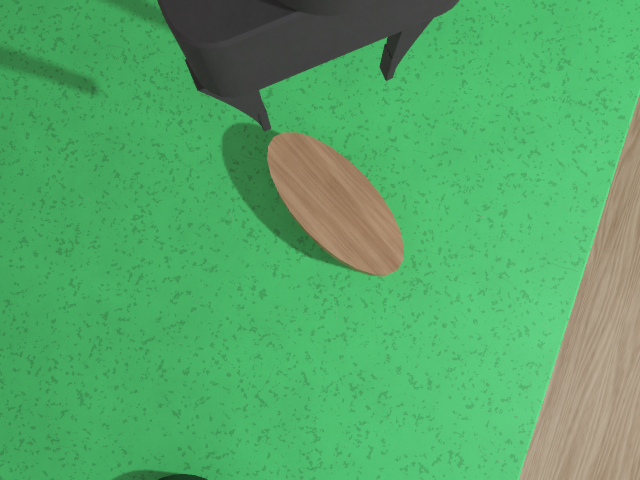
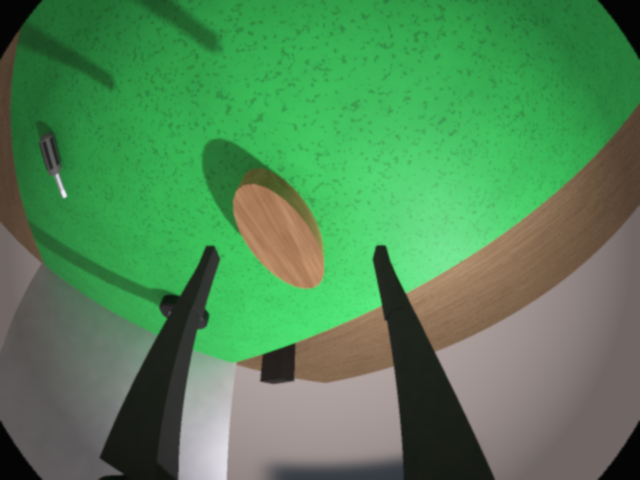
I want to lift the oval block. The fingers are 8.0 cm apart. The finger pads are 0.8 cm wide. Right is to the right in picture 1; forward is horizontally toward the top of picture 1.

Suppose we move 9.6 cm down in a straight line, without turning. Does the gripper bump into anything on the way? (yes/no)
yes
